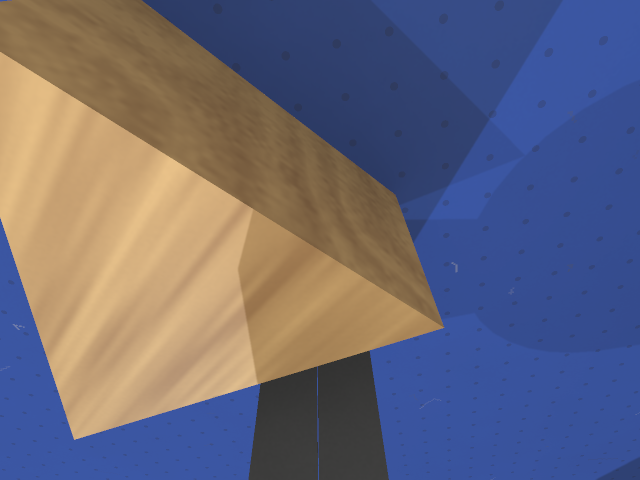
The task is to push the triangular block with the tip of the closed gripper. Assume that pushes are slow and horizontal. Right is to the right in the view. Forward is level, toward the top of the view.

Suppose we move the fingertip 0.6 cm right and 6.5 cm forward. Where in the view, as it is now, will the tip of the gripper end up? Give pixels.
(347, 115)

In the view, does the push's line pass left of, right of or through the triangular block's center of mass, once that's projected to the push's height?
Right of it

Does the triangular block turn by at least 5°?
Yes.
